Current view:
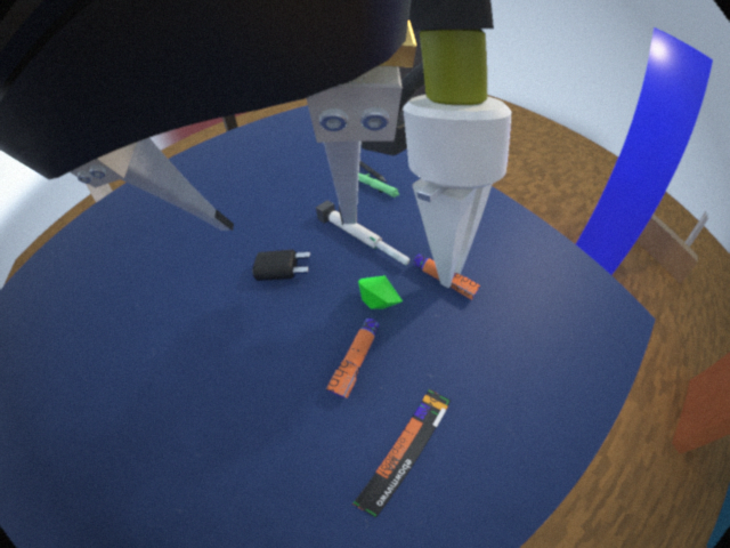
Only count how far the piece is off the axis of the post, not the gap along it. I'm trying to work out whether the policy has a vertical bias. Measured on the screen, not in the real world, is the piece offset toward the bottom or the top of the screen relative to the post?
Top

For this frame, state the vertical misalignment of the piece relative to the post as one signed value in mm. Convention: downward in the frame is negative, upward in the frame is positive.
+7.3 mm

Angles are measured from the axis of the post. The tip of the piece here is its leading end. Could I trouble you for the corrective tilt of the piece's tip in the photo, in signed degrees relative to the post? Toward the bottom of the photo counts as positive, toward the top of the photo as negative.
-3°
